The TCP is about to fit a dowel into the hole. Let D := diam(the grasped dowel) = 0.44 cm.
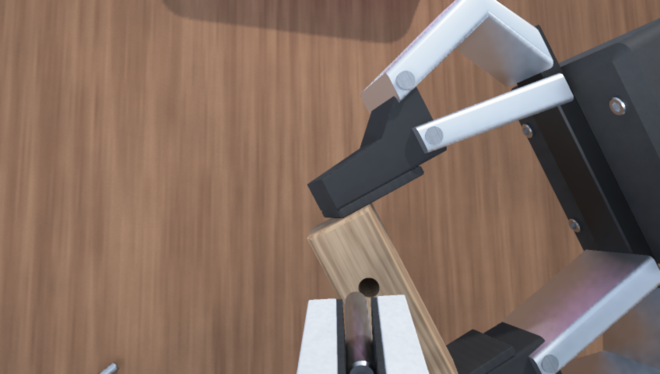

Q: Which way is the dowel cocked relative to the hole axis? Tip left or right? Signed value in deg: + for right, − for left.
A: -2.5
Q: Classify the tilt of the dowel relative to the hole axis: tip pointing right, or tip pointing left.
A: Left
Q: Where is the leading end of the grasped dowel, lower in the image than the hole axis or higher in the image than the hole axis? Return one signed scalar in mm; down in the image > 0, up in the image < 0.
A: -1
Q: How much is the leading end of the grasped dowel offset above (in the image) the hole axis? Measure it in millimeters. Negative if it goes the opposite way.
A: +1
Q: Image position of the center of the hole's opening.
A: (368, 288)
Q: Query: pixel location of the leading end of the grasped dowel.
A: (355, 301)
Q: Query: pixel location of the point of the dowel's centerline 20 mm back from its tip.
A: (358, 334)
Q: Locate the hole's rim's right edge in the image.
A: (379, 288)
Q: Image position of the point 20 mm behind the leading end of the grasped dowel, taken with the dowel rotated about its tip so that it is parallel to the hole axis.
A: (353, 334)
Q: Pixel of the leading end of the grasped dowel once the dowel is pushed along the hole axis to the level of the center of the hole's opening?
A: (357, 281)
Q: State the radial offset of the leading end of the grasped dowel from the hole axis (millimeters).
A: 3
